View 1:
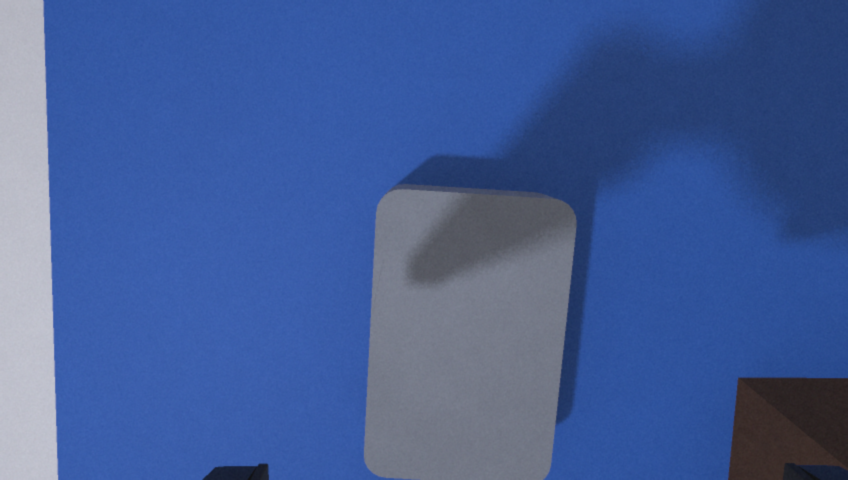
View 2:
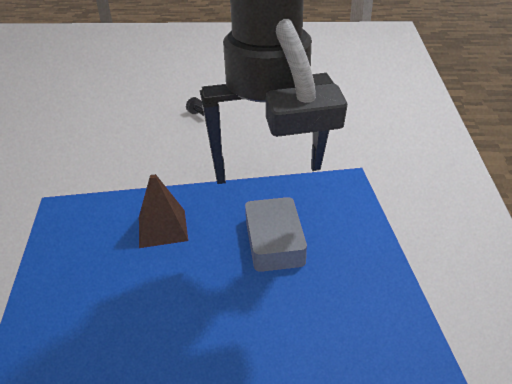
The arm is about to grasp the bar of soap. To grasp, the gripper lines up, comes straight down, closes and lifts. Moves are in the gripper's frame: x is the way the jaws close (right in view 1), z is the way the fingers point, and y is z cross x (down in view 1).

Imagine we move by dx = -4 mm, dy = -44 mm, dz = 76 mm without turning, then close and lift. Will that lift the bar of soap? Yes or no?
No
